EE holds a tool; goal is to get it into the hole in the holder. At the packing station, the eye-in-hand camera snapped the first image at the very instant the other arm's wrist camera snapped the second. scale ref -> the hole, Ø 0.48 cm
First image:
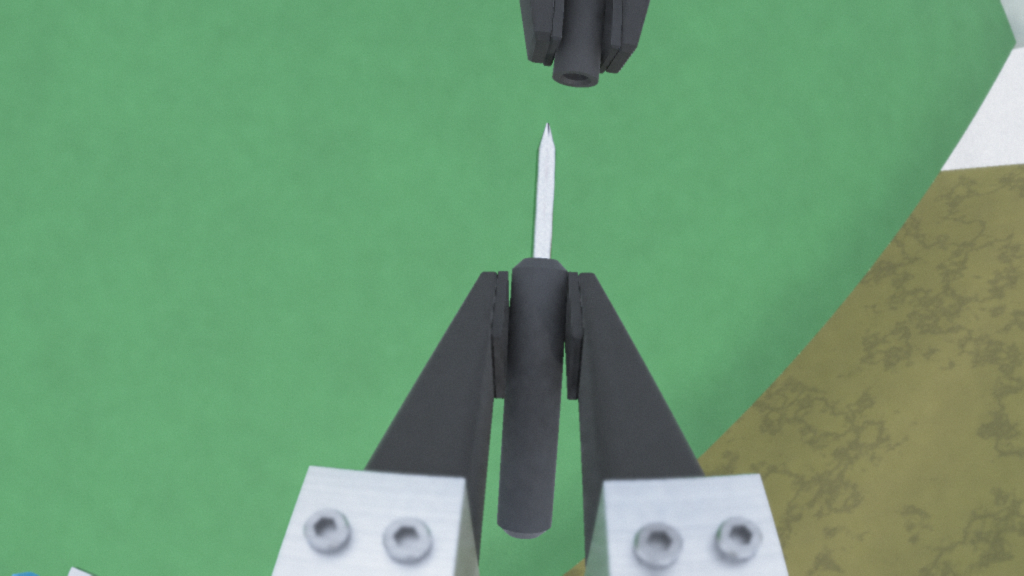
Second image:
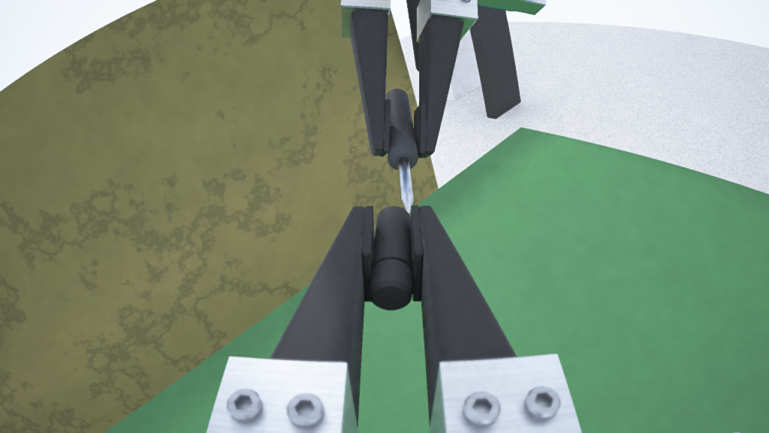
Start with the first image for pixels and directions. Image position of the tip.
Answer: (547, 123)
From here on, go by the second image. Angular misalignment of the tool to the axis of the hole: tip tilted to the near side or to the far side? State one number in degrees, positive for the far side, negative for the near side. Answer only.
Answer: 6.8
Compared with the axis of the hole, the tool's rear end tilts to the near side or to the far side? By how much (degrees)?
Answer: near side, 6.8°
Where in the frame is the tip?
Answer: (408, 214)
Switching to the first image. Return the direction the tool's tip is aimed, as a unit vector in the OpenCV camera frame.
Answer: [0.06, -1.00, 0.08]
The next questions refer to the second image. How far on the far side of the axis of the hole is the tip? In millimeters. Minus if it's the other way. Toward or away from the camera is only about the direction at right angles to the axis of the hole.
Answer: 3.8
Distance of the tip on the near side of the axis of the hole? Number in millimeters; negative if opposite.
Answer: -3.8
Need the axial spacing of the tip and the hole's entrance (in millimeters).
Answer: 8.6 mm
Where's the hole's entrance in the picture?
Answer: (393, 220)
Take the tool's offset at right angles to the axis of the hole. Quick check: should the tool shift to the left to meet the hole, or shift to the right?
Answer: It should shift to the left.
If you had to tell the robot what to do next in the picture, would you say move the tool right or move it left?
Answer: I'd say move it left.
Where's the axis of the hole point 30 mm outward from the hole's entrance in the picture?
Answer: (396, 166)
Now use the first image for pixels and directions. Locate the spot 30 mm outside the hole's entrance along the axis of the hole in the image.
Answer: (557, 233)
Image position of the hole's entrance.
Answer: (575, 79)
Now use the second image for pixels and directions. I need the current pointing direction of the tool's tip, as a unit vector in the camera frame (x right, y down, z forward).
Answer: [0.02, 0.66, -0.75]
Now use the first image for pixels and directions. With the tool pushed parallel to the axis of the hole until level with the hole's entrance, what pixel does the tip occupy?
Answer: (552, 82)
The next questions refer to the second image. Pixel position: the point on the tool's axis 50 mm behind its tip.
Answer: (399, 128)
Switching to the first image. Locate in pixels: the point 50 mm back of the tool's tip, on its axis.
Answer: (533, 386)
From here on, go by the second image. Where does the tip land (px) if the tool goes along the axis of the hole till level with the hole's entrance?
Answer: (408, 232)
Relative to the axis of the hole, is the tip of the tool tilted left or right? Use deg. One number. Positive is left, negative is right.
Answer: -3.4
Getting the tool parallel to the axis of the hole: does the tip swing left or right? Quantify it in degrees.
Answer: left, 3.4°
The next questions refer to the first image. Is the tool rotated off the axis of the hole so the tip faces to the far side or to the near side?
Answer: far side
